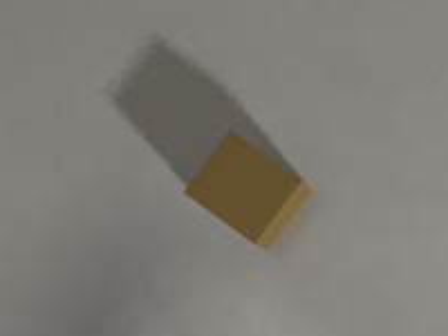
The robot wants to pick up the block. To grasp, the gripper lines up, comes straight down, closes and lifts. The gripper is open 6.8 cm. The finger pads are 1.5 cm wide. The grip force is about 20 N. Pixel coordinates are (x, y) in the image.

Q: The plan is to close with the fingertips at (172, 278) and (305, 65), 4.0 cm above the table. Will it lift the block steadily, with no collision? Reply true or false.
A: false
